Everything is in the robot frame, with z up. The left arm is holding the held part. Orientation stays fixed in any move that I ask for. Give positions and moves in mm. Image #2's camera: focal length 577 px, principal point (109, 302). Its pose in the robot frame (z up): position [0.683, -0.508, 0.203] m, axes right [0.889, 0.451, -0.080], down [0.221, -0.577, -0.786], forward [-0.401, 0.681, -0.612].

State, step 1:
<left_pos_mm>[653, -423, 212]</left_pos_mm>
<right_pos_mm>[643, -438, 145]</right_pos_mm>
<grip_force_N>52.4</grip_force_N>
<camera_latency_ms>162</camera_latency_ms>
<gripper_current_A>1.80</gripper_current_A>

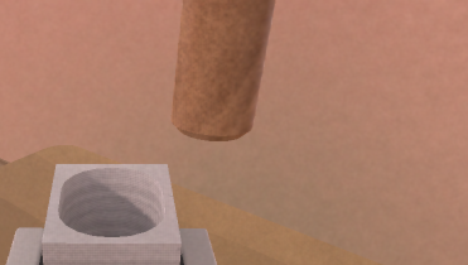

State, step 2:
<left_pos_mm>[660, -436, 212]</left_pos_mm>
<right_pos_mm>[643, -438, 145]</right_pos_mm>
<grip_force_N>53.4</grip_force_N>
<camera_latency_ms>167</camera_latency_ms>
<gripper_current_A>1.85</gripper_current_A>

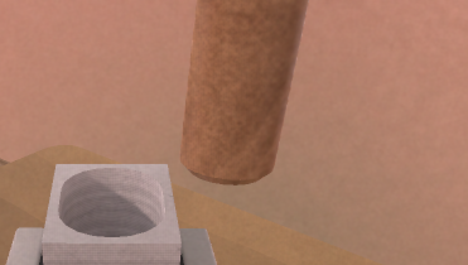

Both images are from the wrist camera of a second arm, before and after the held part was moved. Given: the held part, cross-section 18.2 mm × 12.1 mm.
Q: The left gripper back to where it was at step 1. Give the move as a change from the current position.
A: [-7, 13, 0]
